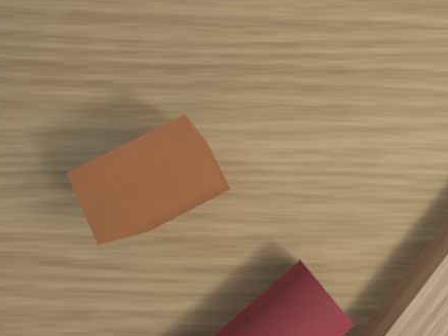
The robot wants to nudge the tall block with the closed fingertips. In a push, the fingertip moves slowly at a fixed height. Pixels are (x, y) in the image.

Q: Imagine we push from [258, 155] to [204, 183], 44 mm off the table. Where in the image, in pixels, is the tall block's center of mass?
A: [163, 182]

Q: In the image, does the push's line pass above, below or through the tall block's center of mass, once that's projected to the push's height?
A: Below it

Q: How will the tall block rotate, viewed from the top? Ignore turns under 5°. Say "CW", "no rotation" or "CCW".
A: CW
